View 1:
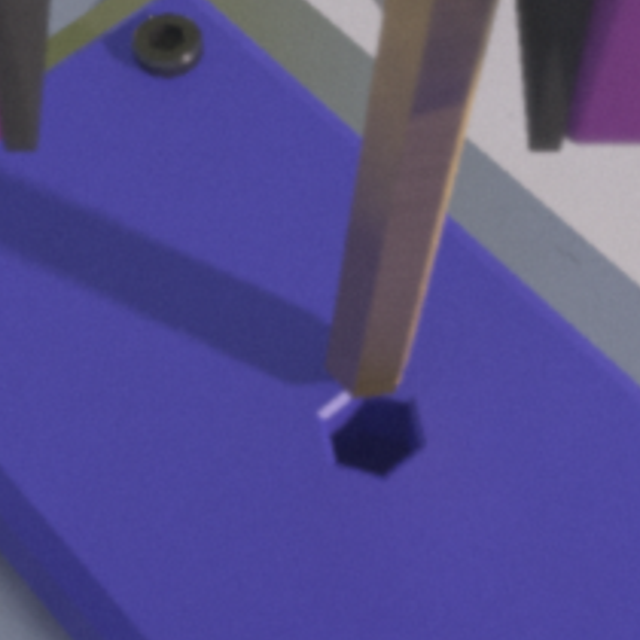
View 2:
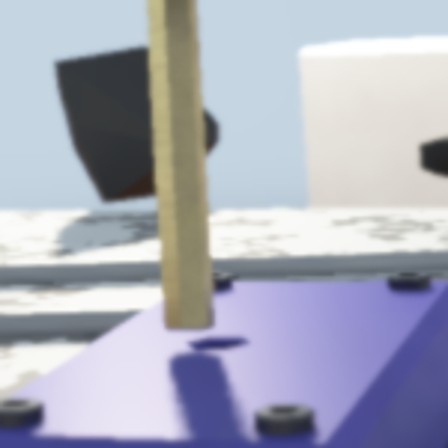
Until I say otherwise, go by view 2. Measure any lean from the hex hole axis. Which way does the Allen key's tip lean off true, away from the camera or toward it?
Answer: Toward

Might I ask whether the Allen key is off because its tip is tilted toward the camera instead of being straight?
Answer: Yes

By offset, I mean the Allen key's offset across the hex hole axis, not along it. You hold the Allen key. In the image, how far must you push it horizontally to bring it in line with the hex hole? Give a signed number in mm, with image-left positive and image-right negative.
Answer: -2.7 mm

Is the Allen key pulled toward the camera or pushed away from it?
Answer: pulled
